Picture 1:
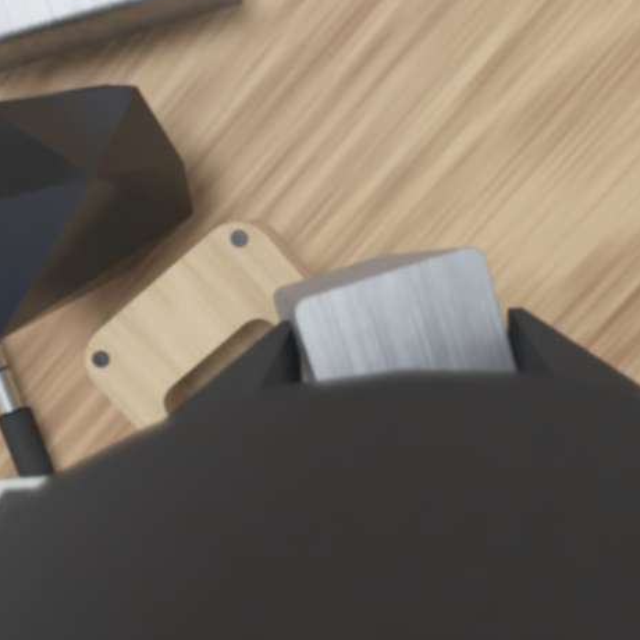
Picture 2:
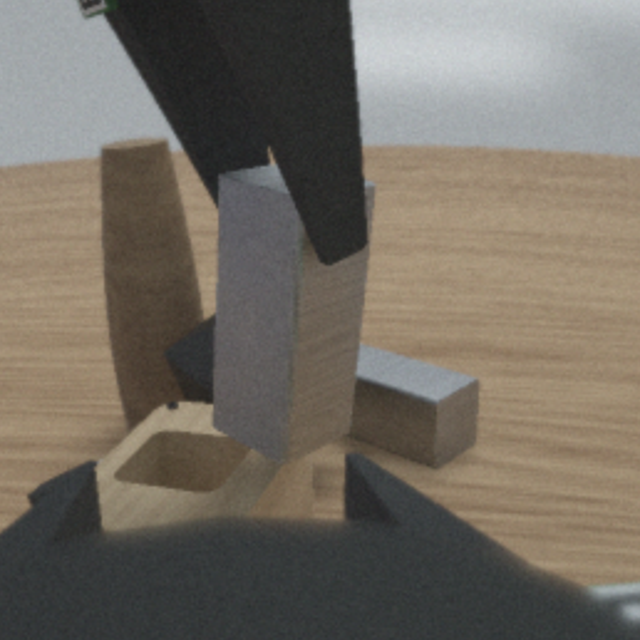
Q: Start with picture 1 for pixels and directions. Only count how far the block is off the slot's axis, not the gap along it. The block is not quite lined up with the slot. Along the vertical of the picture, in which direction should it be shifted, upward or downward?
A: Downward

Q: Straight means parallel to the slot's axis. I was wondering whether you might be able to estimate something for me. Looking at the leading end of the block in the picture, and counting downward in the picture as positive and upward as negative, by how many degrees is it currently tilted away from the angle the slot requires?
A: +4°

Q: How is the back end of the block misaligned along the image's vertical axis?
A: Tilted up

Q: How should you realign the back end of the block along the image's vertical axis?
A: Tilt it down

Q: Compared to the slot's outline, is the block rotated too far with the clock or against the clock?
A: with

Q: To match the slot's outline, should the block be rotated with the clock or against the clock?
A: against

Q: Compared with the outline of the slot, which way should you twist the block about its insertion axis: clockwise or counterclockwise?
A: Twist it counterclockwise.

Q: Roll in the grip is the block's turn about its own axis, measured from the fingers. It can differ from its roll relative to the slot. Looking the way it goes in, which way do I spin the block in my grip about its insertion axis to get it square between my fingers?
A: Clockwise

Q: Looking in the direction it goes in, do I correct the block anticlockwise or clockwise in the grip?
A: clockwise

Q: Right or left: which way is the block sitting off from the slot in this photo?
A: right

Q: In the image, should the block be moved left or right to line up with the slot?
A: Left

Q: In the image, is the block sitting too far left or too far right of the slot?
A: Right

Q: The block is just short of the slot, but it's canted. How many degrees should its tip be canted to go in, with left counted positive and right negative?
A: -6°

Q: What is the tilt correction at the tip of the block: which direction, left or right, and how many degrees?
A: Right, 6°

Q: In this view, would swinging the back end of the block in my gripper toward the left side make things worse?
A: No
